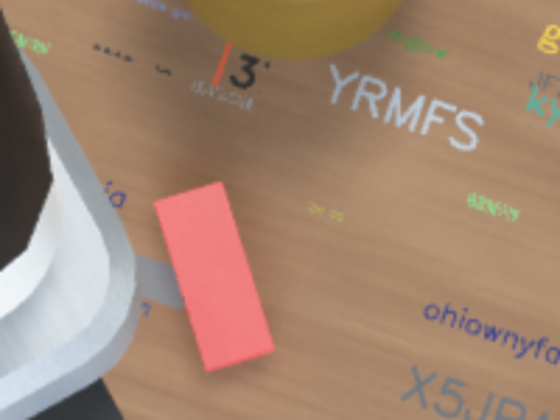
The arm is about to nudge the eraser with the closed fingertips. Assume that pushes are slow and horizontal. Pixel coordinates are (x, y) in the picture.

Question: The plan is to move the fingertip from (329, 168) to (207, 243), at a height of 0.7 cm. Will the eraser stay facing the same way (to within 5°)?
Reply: No.
